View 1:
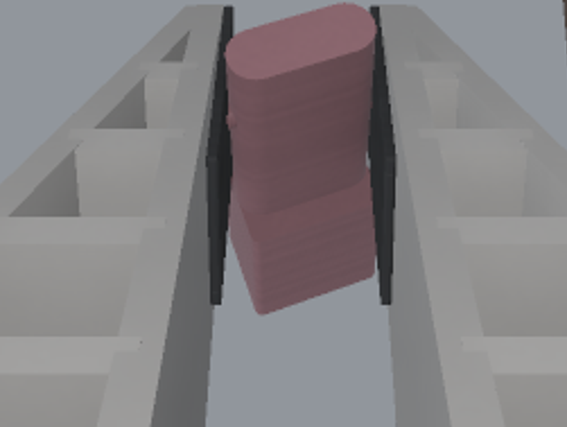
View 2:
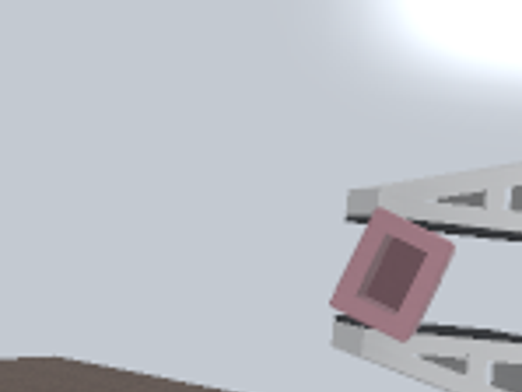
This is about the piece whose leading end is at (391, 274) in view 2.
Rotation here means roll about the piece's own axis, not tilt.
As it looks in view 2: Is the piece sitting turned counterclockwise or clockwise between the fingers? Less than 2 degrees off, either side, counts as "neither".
clockwise

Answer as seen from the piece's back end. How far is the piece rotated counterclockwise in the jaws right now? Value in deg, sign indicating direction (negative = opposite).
20
